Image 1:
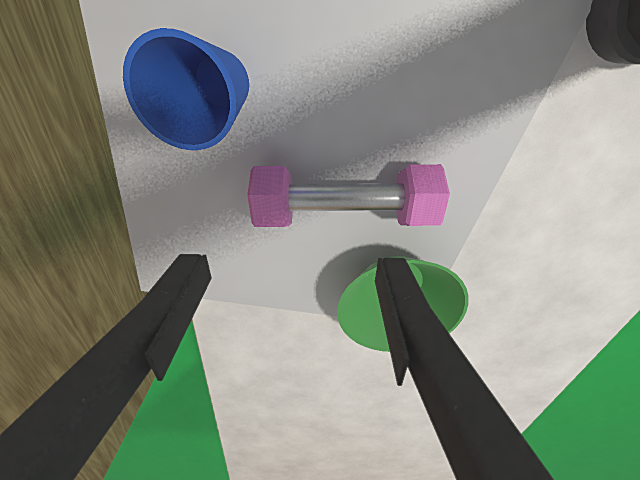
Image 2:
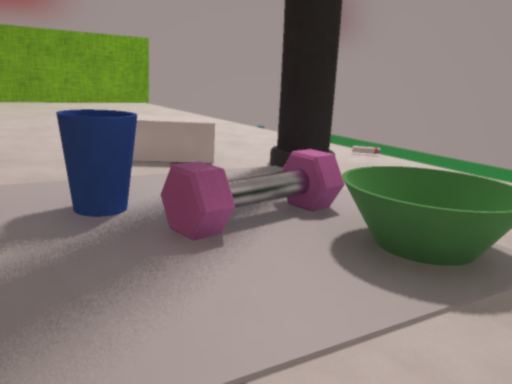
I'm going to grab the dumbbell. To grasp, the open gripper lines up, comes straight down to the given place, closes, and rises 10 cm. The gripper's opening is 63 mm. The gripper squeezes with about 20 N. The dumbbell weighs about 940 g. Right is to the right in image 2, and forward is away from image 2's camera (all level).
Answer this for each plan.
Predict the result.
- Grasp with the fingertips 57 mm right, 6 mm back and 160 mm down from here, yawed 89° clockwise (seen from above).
It's held firmly, and lifts cleanly.
